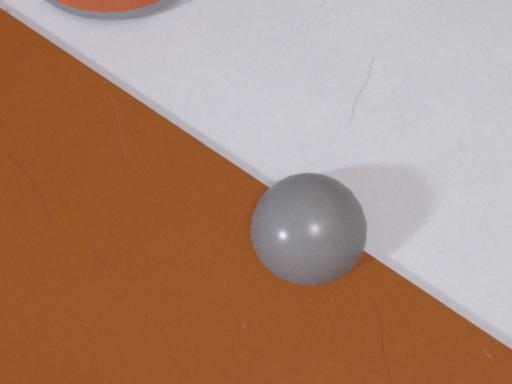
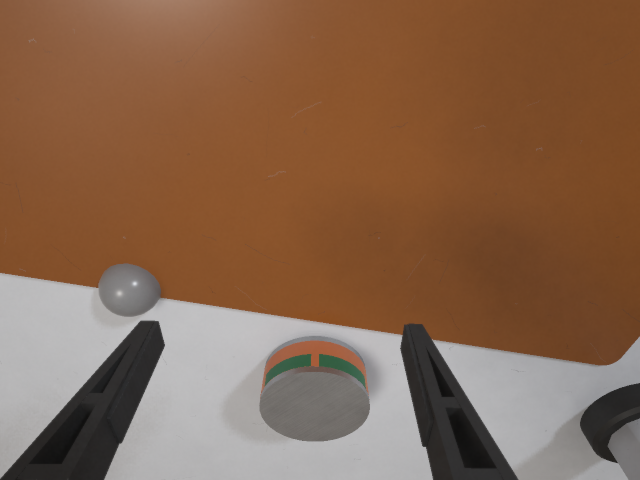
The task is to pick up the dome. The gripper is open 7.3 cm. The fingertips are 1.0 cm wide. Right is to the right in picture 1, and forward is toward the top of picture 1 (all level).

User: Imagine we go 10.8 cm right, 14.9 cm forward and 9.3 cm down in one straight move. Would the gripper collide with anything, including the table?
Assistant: No.
